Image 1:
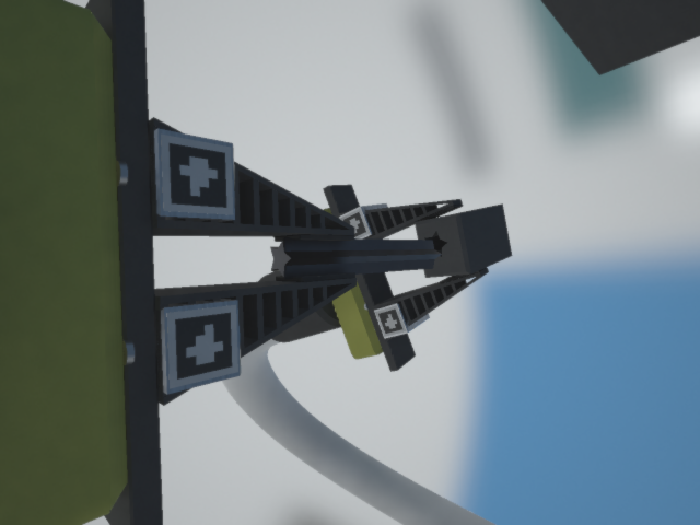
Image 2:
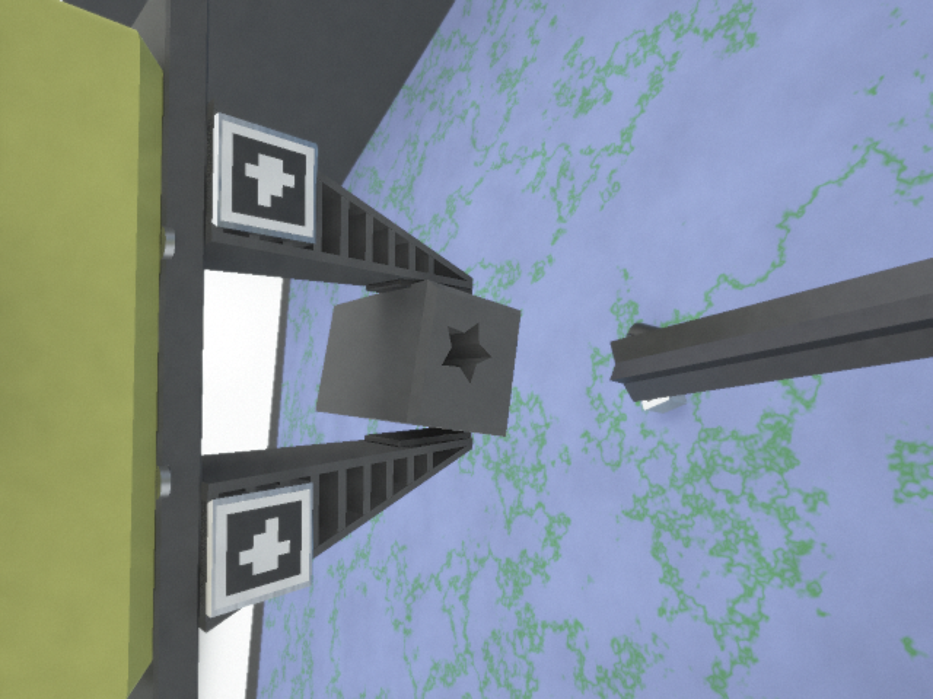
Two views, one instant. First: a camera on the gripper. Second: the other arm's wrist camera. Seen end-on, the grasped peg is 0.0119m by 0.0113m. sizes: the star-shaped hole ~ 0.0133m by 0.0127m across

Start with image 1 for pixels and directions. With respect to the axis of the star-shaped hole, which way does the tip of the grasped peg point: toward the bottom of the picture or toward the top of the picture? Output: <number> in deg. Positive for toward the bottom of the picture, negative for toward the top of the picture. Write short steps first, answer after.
Tip at (429, 254)
50 mm back along its center line: (343, 256)
If it were straight, that would be at (346, 281)
The difference has a component of 24.3 px toward the top of the picture
At about 3.04 px/mm, that's 24.3 / 3.04 = 8.0 mm
Its back end leans asin(8.0 / 50) = 9° that way, so its tip points toward the bottom of the picture
So: +9
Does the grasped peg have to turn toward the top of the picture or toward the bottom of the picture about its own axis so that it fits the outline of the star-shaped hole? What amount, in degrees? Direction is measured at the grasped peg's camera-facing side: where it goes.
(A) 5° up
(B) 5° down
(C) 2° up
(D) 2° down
A
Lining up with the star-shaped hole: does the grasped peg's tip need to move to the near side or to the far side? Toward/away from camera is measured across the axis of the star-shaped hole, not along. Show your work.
Image 1: tip at (429, 254), star-shaped hole at (435, 244)
Image 2: tip at (625, 368), star-shaped hole at (466, 350)
Let g be the gap along the axis, d the offset away from image 1's camera, and s the offset downward in image 1
s ≈ 3.6 mm
In image 1 it looks 3.5 mm out along the axis: 0.55 g + 0.84 d - 0.01 s = 3.5
In image 2 it looks 28.8 mm out along the axis: 0.6 g - 0.79 d - 0.1 s = 28.8
Solving: g = 29.1 mm, d = -14.8 mm
So: Far side
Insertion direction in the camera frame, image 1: [0.68, -0.19, 0.70]
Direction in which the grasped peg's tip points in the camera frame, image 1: [0.71, -0.03, 0.71]
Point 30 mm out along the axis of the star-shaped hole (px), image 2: (574, 343)
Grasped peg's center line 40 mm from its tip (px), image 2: (890, 313)
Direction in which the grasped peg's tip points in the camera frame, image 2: [-0.62, 0.20, 0.76]
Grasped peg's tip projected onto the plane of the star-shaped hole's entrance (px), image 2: (518, 370)
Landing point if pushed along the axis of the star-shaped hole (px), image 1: (463, 243)
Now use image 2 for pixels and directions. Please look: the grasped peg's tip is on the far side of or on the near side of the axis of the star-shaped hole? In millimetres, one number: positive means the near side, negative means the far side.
-14.4
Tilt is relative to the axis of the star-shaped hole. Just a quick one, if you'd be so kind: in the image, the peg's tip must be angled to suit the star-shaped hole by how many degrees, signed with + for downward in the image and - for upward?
-9°
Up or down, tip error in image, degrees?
Down 9°
